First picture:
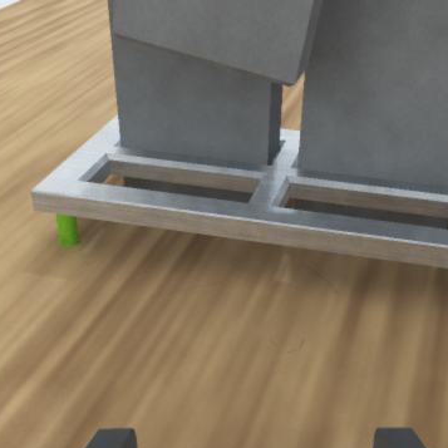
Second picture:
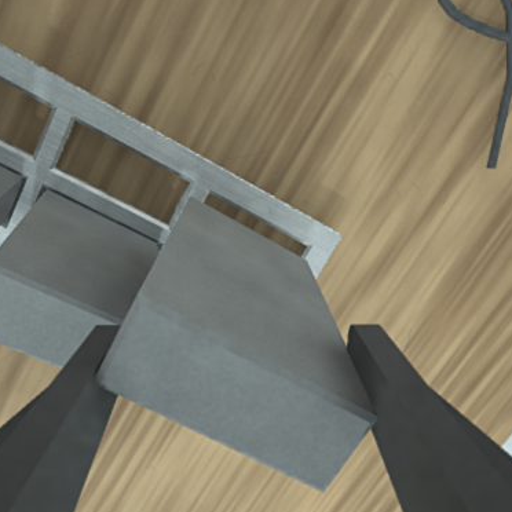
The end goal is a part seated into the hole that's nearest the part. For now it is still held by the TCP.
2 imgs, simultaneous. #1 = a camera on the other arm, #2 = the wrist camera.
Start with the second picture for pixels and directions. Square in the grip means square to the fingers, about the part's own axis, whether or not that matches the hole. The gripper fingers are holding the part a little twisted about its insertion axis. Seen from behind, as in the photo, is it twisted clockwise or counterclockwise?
Clockwise
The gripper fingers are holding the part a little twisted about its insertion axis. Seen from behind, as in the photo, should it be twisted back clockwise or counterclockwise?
Counterclockwise
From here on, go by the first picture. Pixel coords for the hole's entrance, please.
[174, 176]
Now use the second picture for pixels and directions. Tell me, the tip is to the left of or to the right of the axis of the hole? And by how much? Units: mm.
9 mm left
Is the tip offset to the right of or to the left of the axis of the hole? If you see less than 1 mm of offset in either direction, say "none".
left
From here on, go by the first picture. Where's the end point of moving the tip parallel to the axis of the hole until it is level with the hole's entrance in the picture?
[212, 180]
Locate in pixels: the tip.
[212, 56]
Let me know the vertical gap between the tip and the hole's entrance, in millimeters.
28
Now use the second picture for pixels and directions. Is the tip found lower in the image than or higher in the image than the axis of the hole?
higher
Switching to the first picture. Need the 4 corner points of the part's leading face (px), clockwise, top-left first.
[118, 38], [140, 27], [300, 72], [289, 87]
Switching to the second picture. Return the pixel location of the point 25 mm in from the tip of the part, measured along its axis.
[237, 271]
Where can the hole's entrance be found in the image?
[249, 241]
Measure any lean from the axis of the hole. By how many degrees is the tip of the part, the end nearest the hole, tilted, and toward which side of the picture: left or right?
9° to the right
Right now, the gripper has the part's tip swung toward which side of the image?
Right
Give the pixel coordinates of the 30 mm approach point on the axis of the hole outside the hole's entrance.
[266, 264]
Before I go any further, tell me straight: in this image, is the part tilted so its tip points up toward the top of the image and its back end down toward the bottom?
No
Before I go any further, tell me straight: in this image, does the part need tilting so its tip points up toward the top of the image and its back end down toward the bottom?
Yes
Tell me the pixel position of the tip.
[237, 250]
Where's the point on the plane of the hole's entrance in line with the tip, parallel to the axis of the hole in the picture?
[224, 230]
